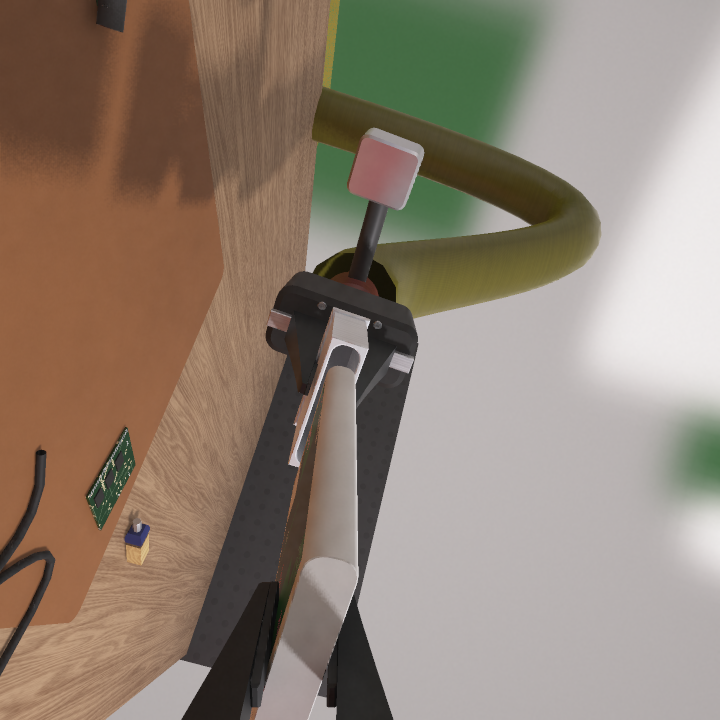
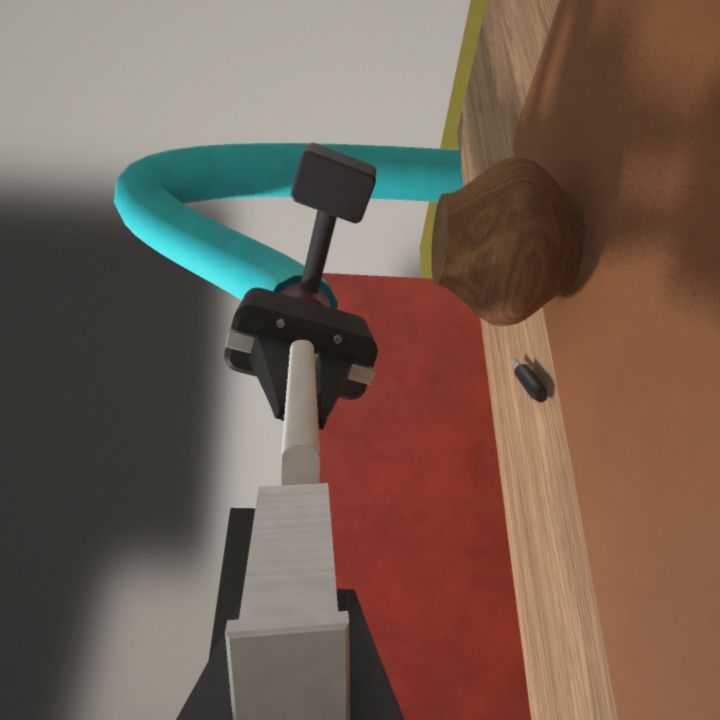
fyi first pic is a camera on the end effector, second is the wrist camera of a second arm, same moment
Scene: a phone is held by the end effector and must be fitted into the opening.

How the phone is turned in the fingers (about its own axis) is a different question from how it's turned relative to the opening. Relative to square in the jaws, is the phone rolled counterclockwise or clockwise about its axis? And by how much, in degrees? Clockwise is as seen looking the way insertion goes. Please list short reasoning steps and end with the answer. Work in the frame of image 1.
Across its leading end, its midline runs from [309, 430] to [337, 437]
Square in the fingers, that would run from [309, 433] to [337, 434]
So it's rolled about 15° clockwise
=> clockwise, 15°

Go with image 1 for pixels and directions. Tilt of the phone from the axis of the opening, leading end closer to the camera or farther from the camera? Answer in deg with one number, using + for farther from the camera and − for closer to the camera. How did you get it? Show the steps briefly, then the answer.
Leading end at [323, 433]
50 mm back along its center line: [315, 508]
If it were straight, that would be at [315, 508]
The difference has a component of 0.0 px farther from the camera
At about 2.95 px/mm, that's 0.0 / 2.95 = 0.0 mm
Its rear end leans asin(0.0 / 50) = 0° that way
=> 0

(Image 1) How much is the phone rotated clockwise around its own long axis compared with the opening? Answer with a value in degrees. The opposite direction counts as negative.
-3

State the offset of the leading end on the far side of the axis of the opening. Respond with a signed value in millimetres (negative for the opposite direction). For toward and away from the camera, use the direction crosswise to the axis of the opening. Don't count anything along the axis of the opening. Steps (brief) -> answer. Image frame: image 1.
Image 1: leading end at [323, 433], opening at [326, 408]
Image 2: leading end at [299, 533], opening at [298, 593]
Let g be the gap along the axis, d the offset away from image 1's camera, and s the offset to the right in image 1
s ≈ -0.2 mm
In image 1 it looks 9.7 mm out along the axis: 0.4 g + 0.92 d = 9.7
In image 2 it looks 16.0 mm out along the axis: 0.64 g - 0.76 d + 0.13 s = 16.0
Solving: g = 24.8 mm, d = -0.2 mm
=> -0.2
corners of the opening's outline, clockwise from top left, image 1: [334, 342], [362, 351], [319, 469], [293, 461]
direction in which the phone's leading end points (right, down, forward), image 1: [-0.03, -0.31, 0.95]
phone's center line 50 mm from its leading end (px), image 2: [300, 454]
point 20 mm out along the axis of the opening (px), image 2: [298, 544]
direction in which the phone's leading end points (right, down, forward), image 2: [0.11, 0.30, -0.95]
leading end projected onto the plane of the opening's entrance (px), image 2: [298, 593]
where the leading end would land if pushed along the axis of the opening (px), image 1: [326, 408]
